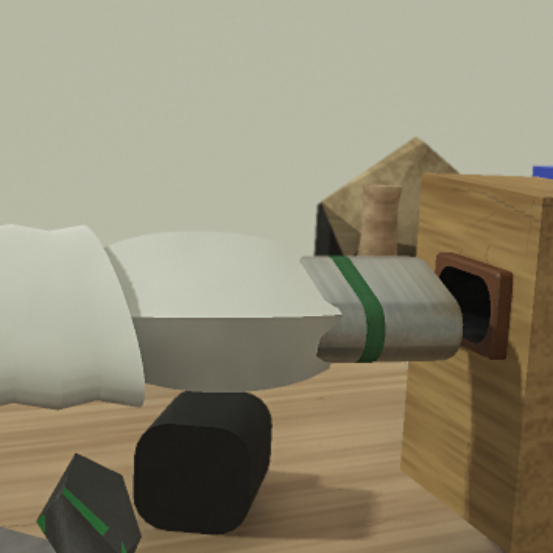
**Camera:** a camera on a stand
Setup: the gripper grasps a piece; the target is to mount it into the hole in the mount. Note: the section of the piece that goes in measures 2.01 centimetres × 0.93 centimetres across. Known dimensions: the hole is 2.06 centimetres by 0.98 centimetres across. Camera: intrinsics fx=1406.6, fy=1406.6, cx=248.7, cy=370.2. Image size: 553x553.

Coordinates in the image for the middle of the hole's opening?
(461,303)
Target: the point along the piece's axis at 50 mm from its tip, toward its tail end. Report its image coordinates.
(93,310)
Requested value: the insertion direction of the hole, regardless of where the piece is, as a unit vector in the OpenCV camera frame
[0.97, 0.00, 0.26]
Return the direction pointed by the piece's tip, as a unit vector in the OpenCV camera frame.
[0.94, -0.02, 0.34]
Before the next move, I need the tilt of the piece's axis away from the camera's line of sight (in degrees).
62.8°
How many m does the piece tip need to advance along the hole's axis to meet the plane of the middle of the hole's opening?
0.0069 m
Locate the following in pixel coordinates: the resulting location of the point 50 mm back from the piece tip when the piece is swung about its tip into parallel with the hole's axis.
(87,304)
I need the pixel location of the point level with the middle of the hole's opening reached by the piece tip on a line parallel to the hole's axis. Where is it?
(478,307)
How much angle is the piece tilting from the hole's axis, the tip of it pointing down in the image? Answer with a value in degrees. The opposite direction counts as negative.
-0.9
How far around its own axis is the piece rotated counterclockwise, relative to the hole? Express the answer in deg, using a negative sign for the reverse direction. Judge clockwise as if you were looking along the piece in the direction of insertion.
-21.9
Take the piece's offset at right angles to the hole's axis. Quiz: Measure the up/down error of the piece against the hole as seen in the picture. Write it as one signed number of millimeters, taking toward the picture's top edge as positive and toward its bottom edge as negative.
-0.6 mm
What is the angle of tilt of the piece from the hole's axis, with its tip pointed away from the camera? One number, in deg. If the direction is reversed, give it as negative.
+4.9
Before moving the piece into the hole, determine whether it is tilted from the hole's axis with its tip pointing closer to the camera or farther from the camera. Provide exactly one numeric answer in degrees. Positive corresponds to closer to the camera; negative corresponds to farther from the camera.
-4.9
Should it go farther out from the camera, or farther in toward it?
Farther out from the camera, 6.0 mm.
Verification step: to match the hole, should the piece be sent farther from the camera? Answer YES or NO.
YES
